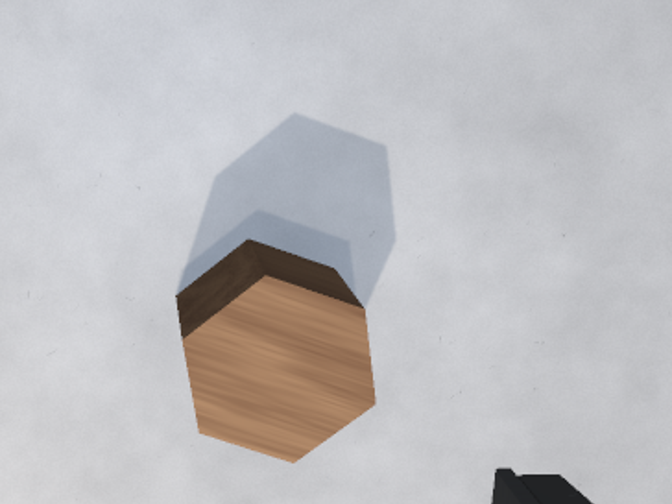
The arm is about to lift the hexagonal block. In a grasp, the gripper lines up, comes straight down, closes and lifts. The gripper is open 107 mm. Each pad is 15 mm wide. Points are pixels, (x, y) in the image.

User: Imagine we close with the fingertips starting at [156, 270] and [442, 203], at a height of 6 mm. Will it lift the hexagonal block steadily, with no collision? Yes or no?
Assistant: No
